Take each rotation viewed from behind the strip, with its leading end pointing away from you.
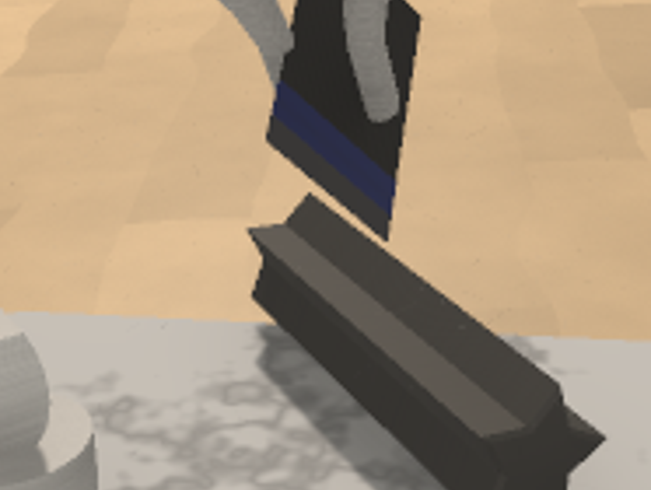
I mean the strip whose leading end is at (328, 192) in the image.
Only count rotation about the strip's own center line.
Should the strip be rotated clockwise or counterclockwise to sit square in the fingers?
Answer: Counterclockwise
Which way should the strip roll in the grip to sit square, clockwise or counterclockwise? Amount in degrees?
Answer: 27° counterclockwise
